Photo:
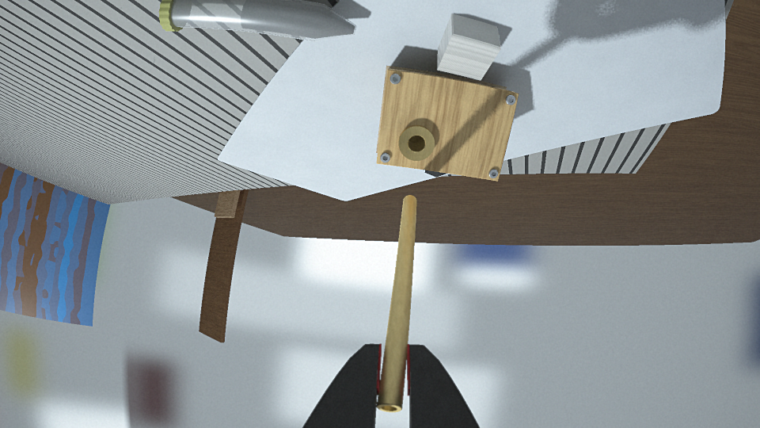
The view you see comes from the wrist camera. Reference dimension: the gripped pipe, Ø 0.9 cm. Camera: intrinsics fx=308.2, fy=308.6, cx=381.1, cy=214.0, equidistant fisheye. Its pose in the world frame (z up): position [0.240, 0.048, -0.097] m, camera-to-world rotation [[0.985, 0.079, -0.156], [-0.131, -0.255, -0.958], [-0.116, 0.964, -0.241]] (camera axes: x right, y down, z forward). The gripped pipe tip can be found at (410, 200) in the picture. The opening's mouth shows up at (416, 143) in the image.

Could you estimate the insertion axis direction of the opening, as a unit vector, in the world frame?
[-0.13, -0.73, -0.67]

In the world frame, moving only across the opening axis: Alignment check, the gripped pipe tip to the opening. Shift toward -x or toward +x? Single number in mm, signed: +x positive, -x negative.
3

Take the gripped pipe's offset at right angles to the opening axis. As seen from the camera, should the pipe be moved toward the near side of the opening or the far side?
near

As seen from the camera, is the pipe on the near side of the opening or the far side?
far

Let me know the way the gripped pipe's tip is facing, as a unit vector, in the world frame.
[-0.05, -0.66, -0.75]

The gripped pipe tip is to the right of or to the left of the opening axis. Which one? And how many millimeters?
9 mm left

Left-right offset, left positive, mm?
9 mm

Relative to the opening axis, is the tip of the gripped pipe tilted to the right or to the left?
right

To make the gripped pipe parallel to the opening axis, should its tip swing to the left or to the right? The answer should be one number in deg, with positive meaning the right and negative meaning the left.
-5.2

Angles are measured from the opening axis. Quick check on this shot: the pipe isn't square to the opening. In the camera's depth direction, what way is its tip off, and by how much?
Toward the camera, 5.4°

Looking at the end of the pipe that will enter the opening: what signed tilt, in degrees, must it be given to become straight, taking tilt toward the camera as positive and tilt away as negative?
-5.4°
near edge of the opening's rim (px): (415, 135)
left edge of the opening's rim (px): (408, 145)
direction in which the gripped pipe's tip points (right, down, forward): [0.12, -0.56, 0.82]
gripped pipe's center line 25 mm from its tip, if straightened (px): (411, 219)
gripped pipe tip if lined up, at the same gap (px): (417, 146)
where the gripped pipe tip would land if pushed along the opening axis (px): (409, 196)
